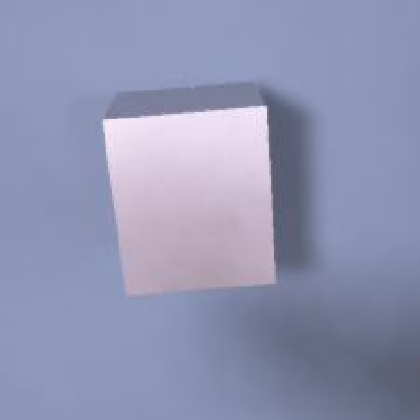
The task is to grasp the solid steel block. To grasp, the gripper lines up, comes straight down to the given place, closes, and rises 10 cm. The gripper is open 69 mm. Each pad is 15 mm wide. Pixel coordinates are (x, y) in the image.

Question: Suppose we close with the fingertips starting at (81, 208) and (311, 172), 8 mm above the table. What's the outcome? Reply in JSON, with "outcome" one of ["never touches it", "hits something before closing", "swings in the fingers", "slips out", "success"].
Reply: {"outcome": "success"}
